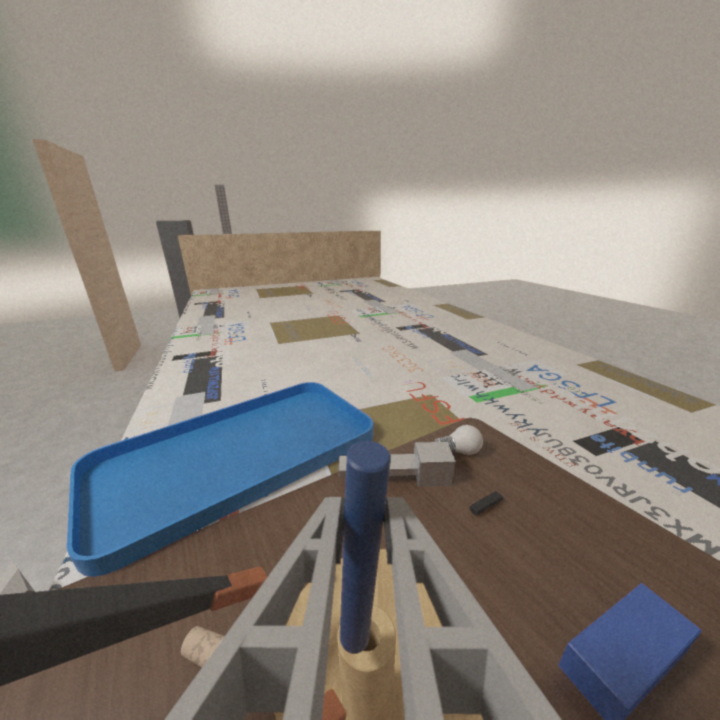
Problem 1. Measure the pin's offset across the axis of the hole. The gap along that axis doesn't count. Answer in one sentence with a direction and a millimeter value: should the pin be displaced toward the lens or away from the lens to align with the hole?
It should be displaced 6 mm away from the lens.
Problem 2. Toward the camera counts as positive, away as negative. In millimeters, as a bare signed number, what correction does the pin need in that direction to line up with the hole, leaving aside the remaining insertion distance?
-6
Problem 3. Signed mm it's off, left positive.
4 mm
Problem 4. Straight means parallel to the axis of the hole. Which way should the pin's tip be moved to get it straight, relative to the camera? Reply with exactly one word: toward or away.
toward
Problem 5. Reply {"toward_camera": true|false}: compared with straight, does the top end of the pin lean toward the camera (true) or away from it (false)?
{"toward_camera": true}
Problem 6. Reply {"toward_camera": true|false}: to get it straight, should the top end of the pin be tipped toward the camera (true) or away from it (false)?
{"toward_camera": false}
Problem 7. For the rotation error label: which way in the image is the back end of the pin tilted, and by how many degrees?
Right, 4°
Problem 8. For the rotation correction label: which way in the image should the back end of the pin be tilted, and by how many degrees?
Left, 4°
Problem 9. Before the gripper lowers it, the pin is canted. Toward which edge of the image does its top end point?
Right
